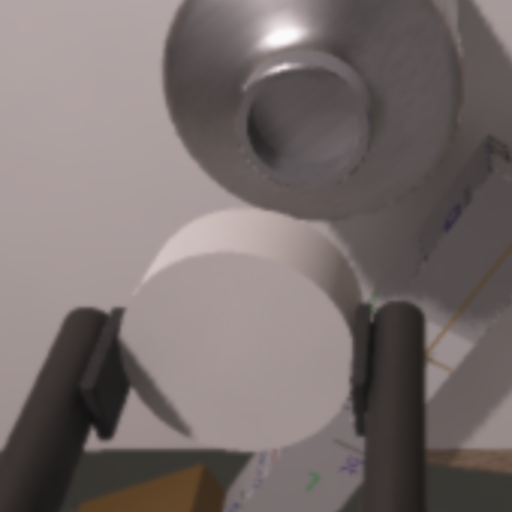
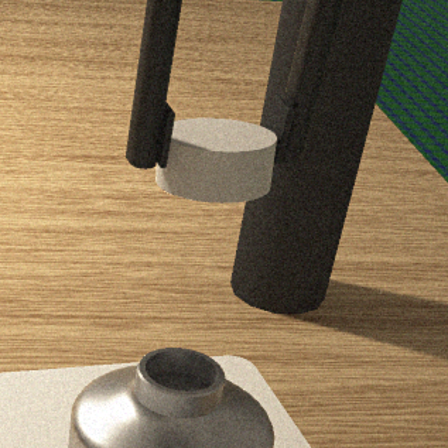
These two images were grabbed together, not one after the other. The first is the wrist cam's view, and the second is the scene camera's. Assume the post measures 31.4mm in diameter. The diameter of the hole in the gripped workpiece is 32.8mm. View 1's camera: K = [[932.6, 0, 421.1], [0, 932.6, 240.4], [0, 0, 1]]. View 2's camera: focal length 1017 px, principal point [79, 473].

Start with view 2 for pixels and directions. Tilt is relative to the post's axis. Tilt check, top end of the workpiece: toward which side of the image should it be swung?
Right

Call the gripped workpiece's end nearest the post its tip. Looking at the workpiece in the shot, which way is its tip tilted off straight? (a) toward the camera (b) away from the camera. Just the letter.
a

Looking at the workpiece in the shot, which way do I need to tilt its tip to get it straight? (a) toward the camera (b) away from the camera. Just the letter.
b
